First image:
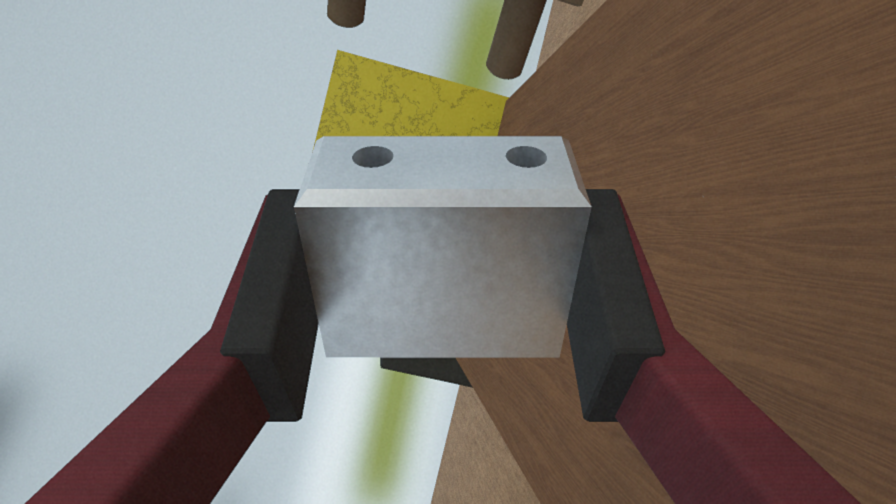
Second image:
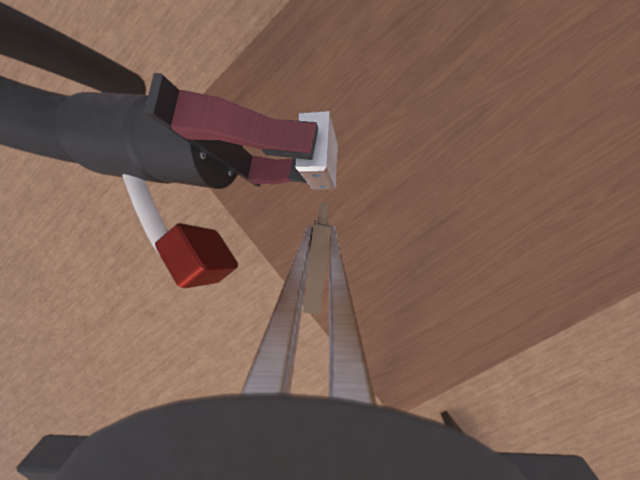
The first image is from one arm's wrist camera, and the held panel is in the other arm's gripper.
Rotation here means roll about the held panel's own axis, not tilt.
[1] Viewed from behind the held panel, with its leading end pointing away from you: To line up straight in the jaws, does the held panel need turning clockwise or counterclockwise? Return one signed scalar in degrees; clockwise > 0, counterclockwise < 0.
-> -3

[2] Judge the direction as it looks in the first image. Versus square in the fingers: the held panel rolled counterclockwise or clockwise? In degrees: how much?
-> 3 degrees clockwise

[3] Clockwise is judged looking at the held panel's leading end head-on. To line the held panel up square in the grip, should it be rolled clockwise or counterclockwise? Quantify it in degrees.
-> 3 degrees clockwise

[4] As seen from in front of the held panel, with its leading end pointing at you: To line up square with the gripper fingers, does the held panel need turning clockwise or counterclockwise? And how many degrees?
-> 3 degrees clockwise
